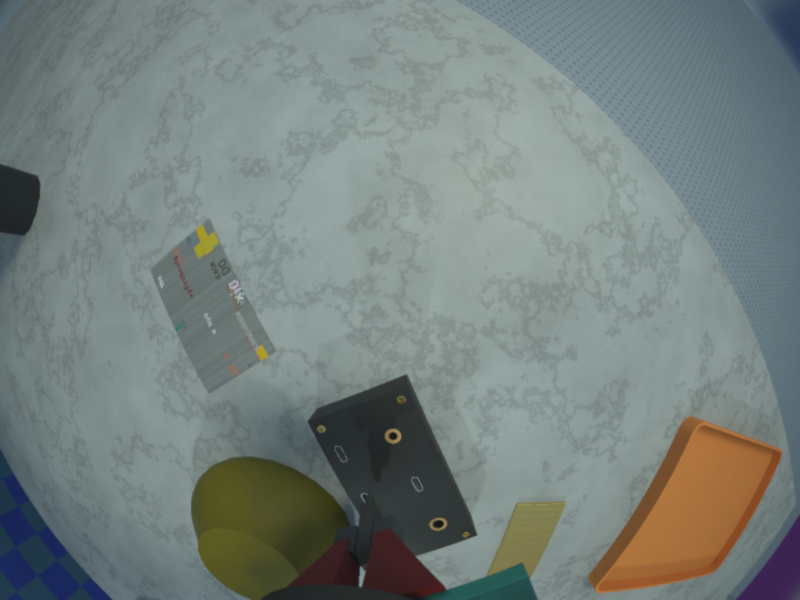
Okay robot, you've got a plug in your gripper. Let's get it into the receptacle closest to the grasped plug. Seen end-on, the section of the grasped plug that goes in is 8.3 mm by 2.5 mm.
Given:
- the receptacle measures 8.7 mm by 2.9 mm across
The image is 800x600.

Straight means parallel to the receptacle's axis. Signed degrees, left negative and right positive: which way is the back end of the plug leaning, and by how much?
+4°
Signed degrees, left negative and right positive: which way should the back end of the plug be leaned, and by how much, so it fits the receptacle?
-4°
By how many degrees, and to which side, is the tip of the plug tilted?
4° to the left
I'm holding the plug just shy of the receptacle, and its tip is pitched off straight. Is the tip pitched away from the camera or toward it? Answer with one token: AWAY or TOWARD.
TOWARD
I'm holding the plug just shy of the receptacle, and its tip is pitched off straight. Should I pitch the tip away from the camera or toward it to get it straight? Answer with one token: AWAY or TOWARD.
AWAY
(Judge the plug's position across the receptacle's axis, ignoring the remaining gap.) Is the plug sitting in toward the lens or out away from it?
in
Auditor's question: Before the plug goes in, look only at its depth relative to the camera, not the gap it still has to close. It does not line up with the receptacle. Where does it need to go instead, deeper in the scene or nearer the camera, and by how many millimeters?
Deeper in the scene, 5.8 mm
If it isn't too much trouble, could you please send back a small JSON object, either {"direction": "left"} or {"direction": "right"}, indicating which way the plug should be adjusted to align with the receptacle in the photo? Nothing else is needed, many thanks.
{"direction": "left"}
